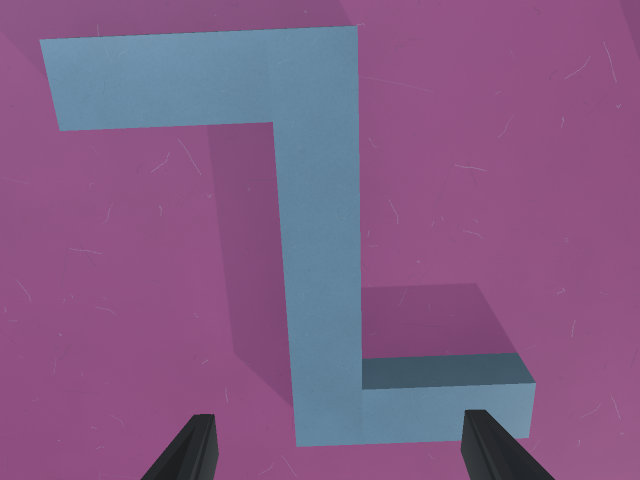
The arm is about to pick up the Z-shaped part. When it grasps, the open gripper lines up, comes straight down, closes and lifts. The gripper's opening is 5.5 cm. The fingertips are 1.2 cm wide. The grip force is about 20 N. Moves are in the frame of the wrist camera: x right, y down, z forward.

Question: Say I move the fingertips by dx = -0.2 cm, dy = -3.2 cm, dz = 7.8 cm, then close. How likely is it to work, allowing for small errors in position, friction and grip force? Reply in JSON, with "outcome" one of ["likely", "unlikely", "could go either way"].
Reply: {"outcome": "could go either way"}

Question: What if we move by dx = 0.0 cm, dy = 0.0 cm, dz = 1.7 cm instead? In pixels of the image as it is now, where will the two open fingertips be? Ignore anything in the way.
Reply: [229, 410] and [444, 406]

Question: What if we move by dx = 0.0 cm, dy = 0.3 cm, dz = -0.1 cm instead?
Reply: [216, 447] and [463, 442]

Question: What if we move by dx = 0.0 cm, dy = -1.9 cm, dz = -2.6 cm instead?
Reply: [188, 377] and [501, 372]

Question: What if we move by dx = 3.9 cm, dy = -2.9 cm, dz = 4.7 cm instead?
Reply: [372, 287] and [548, 284]
